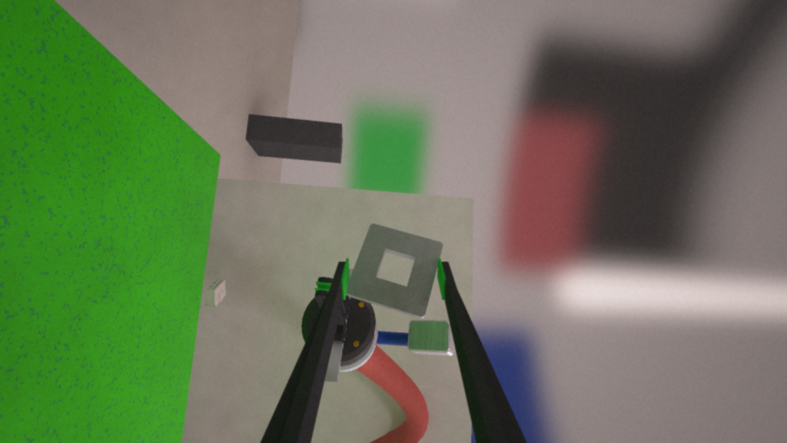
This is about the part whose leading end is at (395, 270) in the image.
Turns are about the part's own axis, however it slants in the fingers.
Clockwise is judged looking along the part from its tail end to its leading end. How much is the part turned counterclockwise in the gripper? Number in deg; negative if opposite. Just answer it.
-17
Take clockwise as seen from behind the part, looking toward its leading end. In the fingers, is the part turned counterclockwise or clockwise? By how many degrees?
clockwise, 17 deg
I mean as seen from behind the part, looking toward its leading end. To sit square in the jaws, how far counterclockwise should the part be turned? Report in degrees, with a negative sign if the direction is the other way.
+17
